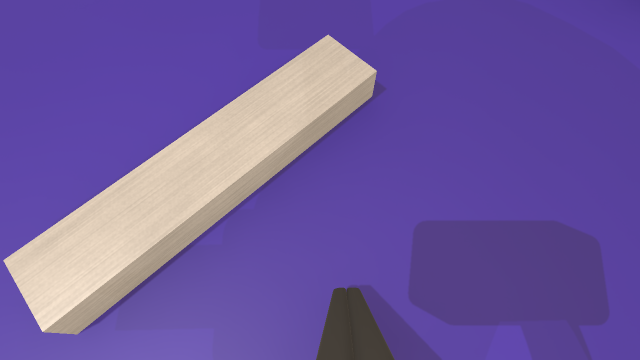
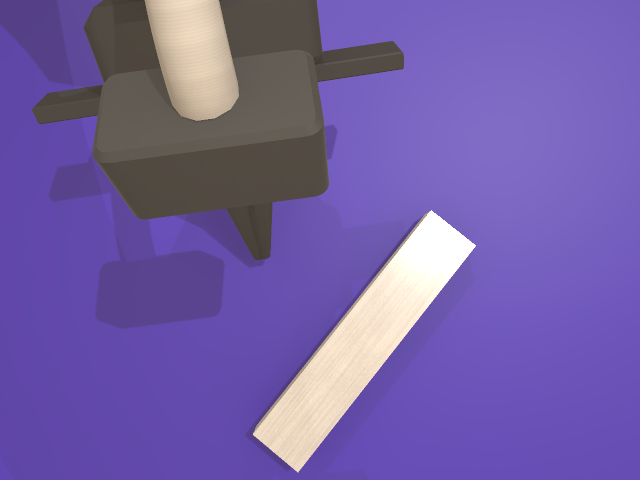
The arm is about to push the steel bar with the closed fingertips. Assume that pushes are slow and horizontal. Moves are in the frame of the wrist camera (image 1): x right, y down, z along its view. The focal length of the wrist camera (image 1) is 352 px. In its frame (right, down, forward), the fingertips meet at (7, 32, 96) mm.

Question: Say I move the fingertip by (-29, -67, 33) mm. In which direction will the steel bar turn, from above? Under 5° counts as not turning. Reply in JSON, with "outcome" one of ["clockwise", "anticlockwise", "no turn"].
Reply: {"outcome": "anticlockwise"}

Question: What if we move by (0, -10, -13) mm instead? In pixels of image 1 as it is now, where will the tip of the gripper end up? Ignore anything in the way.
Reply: (350, 272)

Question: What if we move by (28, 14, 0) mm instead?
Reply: (448, 347)
